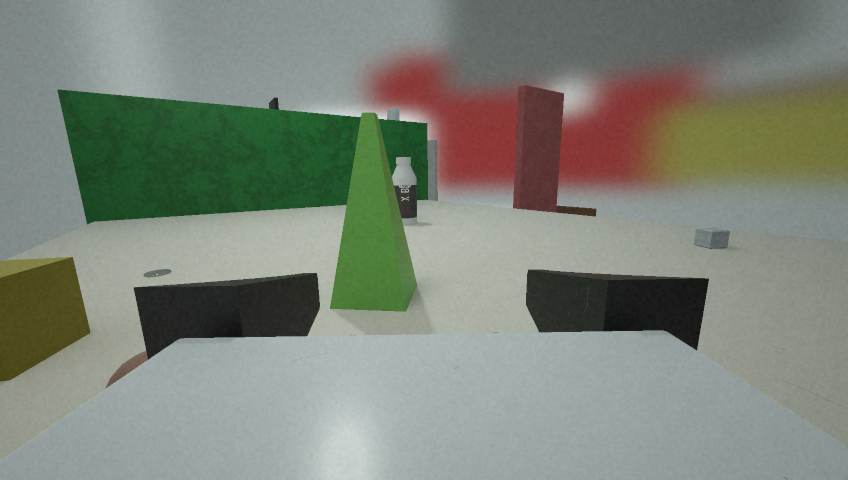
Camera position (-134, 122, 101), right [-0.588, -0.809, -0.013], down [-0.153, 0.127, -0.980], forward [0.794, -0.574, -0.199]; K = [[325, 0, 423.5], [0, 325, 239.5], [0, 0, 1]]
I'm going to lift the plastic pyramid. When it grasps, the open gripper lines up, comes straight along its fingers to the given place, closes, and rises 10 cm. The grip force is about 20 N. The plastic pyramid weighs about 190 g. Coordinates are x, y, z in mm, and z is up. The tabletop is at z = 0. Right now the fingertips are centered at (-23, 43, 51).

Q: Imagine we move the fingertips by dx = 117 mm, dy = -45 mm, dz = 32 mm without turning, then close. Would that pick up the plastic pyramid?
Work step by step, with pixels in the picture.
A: Open fingertips: (322, 198) and (439, 196)
Their height above the table: 83 mm
Way in: clear.
The fingers overlap it by 15 mm from their tips.
Width at the pads: 34 mm
Once gripped, the pads press on it about 10° from head-on.
Weight: about 190 g
Center of mass: (375, 246)
The pads can hold that.
Answer: Yes.

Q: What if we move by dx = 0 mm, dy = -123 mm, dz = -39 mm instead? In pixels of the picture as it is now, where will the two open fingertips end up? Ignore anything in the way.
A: (502, 305) and (636, 303)

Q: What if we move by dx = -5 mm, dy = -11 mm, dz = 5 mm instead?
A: (346, 277) and (551, 274)

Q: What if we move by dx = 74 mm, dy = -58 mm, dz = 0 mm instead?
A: (363, 244) and (490, 243)

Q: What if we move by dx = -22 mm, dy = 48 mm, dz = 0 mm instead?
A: (185, 345) and (488, 340)

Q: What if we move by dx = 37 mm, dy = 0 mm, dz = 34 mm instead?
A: (289, 206) and (469, 203)

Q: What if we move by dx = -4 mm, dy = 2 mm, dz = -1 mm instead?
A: (318, 296) and (531, 292)

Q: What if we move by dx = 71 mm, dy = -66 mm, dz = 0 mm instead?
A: (376, 244) and (502, 242)

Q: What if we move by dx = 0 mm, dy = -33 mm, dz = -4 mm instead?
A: (384, 283) and (566, 280)
